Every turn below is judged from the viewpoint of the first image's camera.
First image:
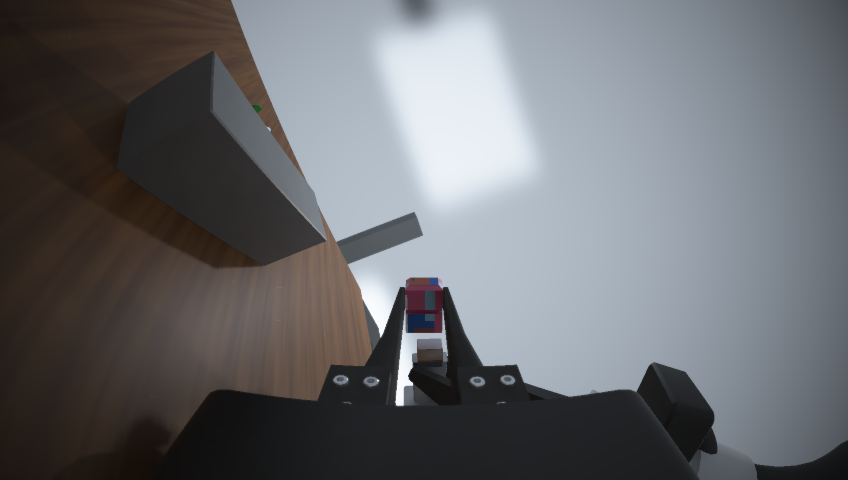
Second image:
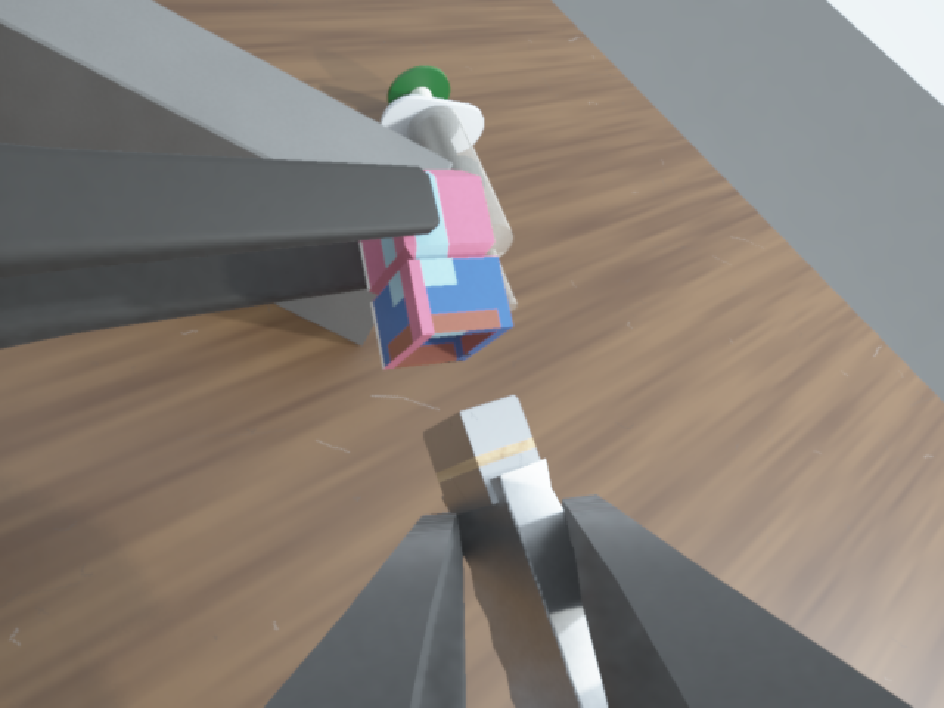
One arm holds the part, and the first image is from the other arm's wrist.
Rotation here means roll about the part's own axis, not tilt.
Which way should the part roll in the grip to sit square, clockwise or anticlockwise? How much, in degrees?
29° clockwise

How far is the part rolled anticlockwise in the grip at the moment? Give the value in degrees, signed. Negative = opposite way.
29
